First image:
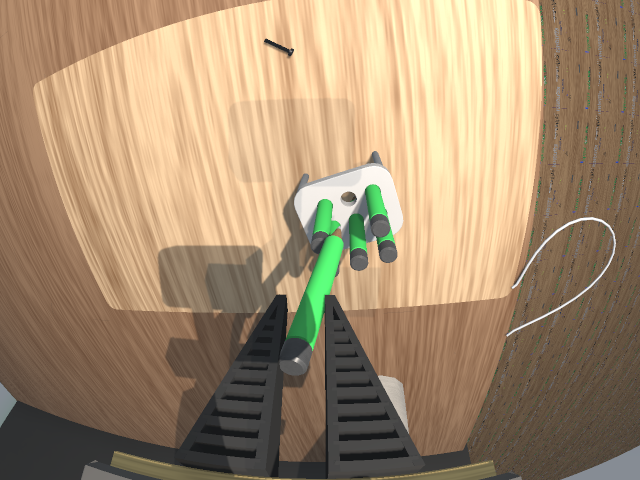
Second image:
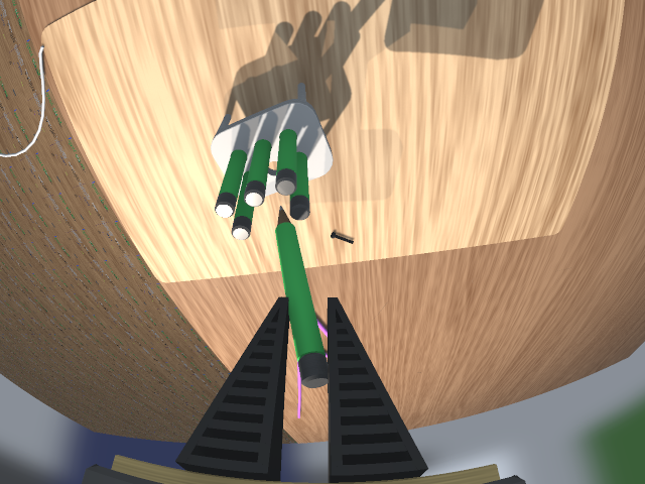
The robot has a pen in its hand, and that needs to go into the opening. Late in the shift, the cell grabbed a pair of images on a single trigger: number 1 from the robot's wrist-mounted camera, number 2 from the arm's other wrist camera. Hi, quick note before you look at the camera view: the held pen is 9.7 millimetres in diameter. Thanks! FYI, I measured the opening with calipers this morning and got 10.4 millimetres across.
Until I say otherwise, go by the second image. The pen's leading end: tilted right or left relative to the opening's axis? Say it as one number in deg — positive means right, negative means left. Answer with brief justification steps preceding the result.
Leading end at x=280, y=206
50 mm back along its center line: x=295, y=279
If it were straight, that would be at x=277, y=282
The difference has a component of 17.2 px right
At about 2.48 px/mm, that's 17.2 / 2.48 = 6.9 mm
Its rear end leans asin(6.9 / 50) = 8° that way, so its leading end points left
Final answer: -8
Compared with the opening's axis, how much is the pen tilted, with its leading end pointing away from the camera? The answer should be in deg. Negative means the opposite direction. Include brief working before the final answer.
Leading end at x=280, y=206
50 mm back along its center line: x=295, y=279
If it were straight, that would be at x=277, y=282
The difference has a component of 2.2 px closer to the camera
At about 1.6 px/mm, that's 2.2 / 1.6 = 1.4 mm
Its rear end leans asin(1.4 / 50) = 2° that way, so its leading end points farther from the camera
Final answer: +2
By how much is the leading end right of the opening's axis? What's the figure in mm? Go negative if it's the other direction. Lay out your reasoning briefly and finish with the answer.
Leading end at x=280, y=206, opening at x=274, y=168
Gap along the axis ≈ 38.6 mm
Pushed straight in, it lands at x=283, y=167
Its miss has a component of 8.5 px right
Scale that way ≈ 1.65 px/mm
Offset = 8.5 / 1.65 = 5.2 mm
Final answer: +5.2
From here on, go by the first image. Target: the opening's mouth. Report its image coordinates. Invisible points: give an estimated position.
x=348, y=199
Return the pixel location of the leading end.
x=339, y=226
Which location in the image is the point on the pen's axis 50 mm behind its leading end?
x=320, y=282
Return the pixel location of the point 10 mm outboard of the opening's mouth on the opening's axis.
x=348, y=205
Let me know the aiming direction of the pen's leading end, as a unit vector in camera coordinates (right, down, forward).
[0.20, -0.49, 0.85]
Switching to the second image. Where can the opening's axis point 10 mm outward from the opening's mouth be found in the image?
x=273, y=177
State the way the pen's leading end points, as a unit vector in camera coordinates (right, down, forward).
[-0.20, -0.67, 0.72]
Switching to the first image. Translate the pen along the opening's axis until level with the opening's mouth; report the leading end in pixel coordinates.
x=340, y=199
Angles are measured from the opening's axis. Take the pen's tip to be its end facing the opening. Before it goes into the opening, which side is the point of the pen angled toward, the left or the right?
It's angled toward the right.
